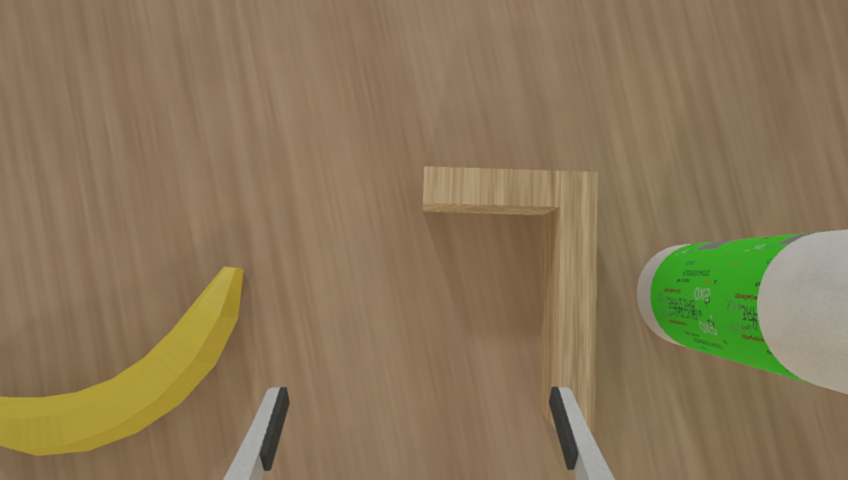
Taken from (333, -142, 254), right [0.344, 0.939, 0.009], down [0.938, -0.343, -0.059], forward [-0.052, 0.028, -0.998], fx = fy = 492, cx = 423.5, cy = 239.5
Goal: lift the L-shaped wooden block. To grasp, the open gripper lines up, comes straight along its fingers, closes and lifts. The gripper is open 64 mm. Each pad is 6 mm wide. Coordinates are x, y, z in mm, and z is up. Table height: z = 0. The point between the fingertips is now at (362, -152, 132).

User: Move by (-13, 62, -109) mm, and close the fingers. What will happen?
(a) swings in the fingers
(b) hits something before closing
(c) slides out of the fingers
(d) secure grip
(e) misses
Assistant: d

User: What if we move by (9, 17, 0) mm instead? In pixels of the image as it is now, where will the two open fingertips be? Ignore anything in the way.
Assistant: (367, 402) and (628, 402)

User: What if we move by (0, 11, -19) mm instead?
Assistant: (343, 363) and (567, 363)

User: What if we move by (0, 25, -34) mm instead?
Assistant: (392, 338) and (595, 338)
